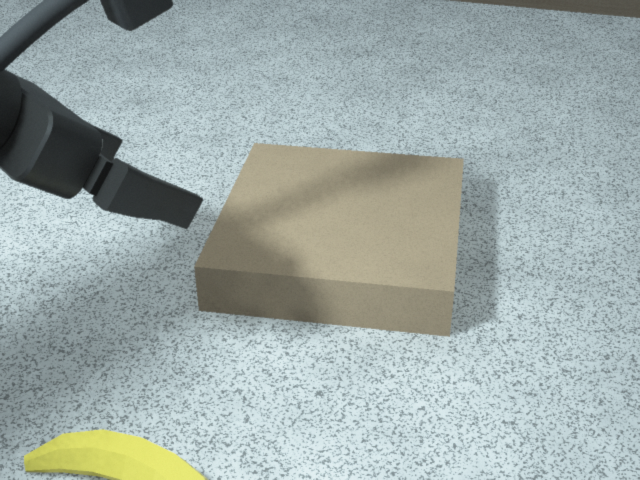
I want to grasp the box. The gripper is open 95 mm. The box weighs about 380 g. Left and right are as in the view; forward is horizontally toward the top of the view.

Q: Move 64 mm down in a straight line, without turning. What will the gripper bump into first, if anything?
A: Nothing
